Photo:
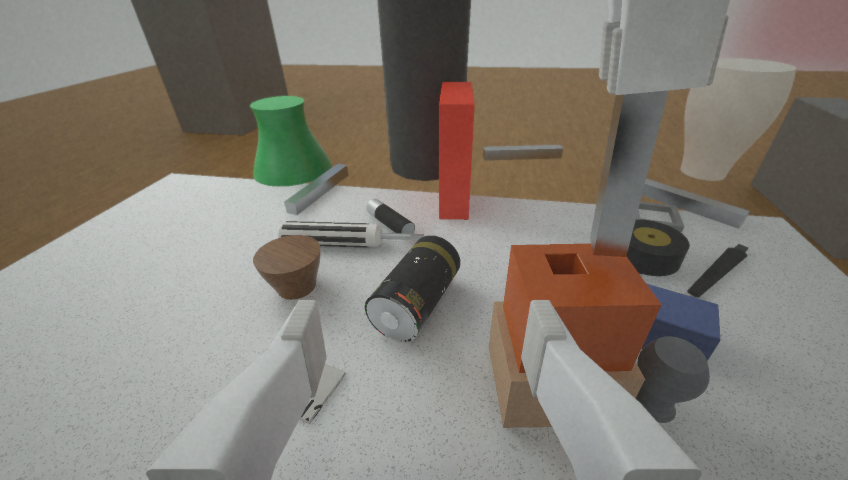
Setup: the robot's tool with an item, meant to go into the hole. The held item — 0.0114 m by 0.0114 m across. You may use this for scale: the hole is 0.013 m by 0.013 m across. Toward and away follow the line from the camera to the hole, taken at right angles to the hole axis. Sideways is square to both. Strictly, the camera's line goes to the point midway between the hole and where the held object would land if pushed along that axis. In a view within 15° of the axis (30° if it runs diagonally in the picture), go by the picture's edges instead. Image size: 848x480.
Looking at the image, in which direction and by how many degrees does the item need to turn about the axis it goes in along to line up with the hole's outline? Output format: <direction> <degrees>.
counterclockwise 14

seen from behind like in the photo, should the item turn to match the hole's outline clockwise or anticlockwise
anticlockwise

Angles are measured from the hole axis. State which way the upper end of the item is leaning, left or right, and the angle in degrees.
Left, 4 degrees

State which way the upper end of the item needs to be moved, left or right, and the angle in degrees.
Right, 4 degrees

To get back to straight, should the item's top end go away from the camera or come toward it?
Away

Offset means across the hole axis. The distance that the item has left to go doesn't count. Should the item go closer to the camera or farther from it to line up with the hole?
Closer

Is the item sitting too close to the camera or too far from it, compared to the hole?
Too far

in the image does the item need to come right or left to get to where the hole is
left

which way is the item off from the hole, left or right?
right

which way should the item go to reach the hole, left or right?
left
